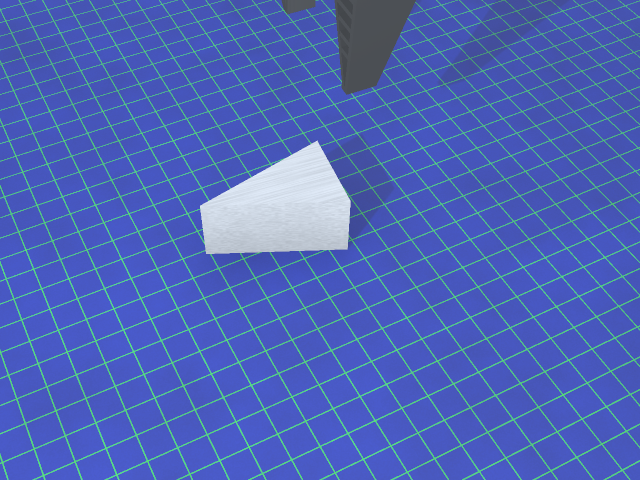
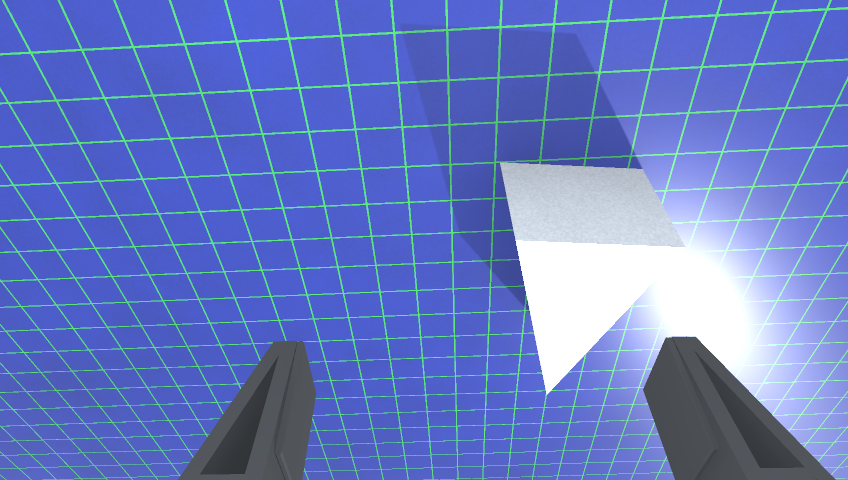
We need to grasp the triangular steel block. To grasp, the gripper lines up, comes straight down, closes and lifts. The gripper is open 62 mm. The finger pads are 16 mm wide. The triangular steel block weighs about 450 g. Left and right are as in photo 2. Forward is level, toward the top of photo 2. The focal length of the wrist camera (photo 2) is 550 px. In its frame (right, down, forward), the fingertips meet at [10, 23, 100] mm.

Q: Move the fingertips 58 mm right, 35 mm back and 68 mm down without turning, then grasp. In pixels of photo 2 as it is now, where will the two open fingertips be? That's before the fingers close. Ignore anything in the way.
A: [539, 255] and [735, 252]

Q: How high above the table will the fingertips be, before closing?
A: 16 mm

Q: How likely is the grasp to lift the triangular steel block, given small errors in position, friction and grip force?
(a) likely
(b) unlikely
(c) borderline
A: b
